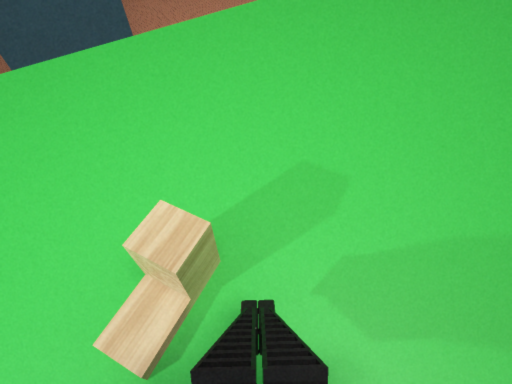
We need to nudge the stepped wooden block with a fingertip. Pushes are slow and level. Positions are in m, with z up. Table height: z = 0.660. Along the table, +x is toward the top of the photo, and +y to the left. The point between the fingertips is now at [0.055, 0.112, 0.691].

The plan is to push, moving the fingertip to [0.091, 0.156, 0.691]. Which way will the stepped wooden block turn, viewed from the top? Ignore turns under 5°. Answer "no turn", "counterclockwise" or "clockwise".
counterclockwise

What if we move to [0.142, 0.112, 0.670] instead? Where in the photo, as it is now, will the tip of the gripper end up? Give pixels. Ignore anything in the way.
[257, 206]

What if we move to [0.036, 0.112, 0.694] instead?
[258, 347]

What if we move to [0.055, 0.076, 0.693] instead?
[322, 311]

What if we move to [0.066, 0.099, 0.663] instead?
[278, 306]
